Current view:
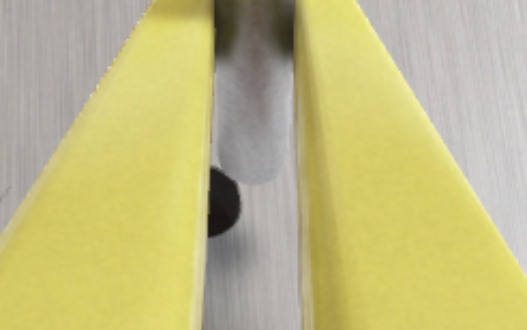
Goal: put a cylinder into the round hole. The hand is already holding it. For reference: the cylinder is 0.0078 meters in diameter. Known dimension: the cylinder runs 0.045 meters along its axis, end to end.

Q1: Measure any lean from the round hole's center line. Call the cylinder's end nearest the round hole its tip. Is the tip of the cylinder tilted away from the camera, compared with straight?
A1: Yes
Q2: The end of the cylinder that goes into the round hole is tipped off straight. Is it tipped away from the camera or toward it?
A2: away
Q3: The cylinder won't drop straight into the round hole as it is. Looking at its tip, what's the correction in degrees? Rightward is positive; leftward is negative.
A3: -7°
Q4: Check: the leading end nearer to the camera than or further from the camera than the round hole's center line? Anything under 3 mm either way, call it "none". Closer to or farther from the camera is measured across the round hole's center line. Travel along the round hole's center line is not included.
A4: none
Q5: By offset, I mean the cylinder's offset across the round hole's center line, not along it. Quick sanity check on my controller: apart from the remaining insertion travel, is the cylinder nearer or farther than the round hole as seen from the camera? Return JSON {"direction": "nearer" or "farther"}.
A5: {"direction": "farther"}
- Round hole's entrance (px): [200, 200]
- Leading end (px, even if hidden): [253, 157]
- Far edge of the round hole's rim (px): [210, 166]
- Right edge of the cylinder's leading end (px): [279, 162]
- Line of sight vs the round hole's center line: 29°
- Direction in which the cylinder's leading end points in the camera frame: [-0.01, 0.54, 0.84]
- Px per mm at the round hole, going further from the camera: 7.7
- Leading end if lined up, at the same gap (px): [212, 154]
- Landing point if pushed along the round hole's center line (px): [240, 202]
